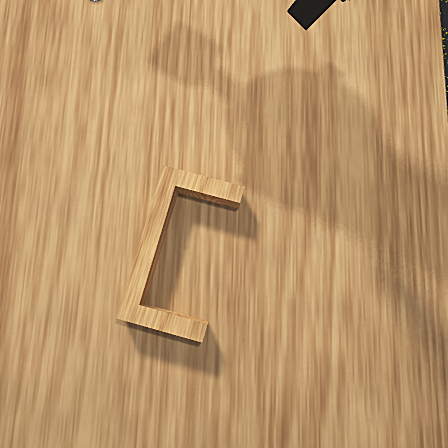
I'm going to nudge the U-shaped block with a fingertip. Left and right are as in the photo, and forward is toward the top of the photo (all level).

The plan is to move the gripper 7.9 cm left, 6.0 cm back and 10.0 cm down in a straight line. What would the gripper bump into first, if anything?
Nothing
